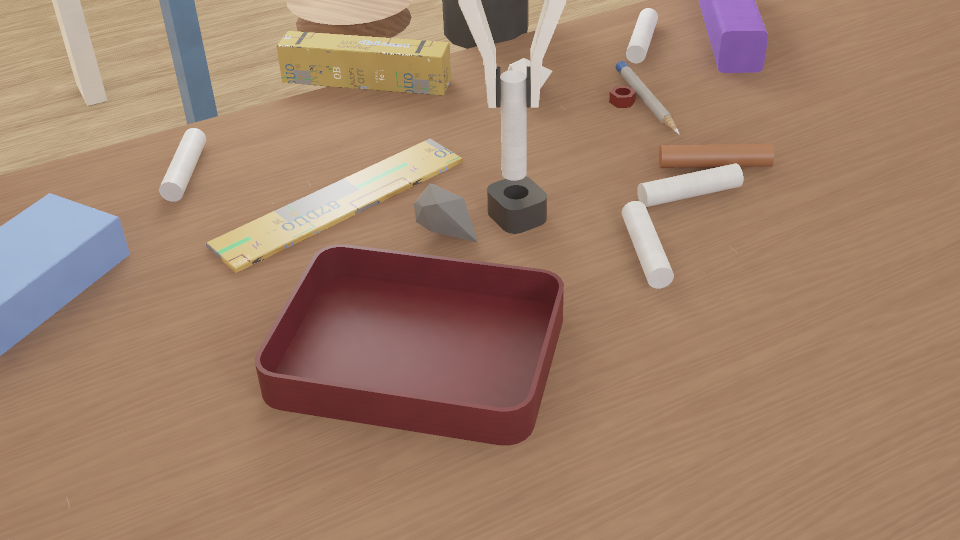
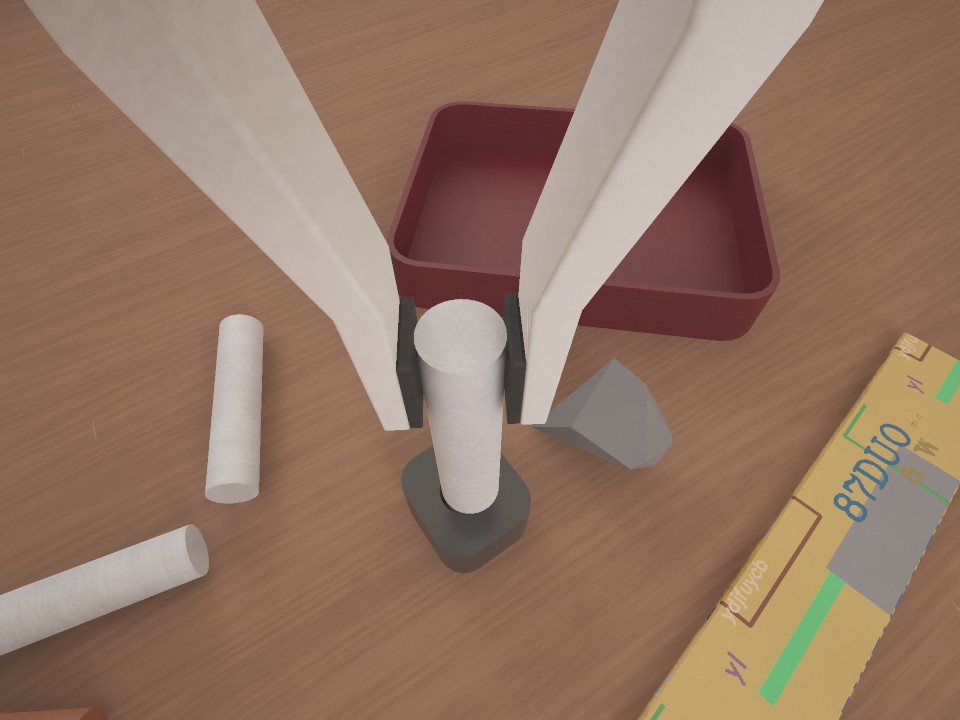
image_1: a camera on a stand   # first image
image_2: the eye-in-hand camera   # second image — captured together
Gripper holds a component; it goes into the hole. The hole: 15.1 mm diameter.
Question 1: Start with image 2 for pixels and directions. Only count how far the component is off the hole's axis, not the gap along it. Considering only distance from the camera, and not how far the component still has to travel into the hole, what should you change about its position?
Move it farther from the camera
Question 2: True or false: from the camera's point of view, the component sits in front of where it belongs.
True
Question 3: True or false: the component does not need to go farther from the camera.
False
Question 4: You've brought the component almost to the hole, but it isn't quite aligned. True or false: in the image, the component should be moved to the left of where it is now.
True
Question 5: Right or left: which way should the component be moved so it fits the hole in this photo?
left
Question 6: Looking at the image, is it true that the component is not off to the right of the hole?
No
